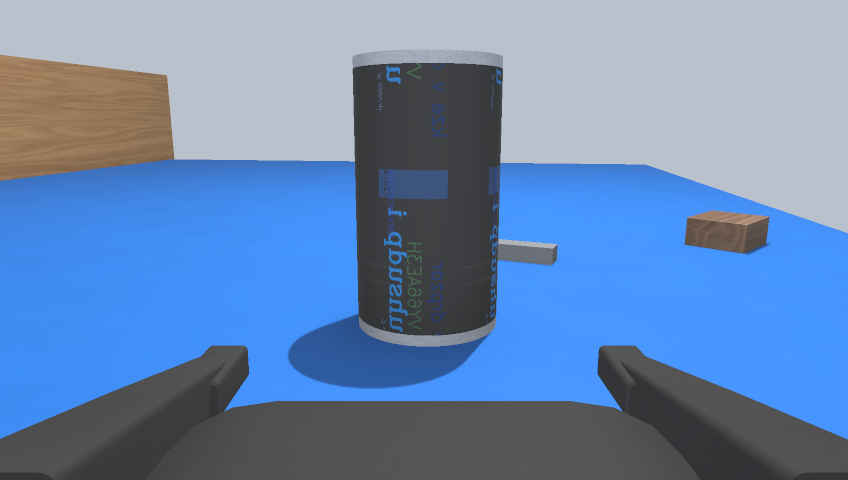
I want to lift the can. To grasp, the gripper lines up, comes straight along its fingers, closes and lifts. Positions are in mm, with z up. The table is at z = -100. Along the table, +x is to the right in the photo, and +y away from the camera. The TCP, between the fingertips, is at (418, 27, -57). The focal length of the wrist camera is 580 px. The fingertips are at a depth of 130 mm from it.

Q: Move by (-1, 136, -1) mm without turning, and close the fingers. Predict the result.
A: It's held firmly, and lifts cleanly.
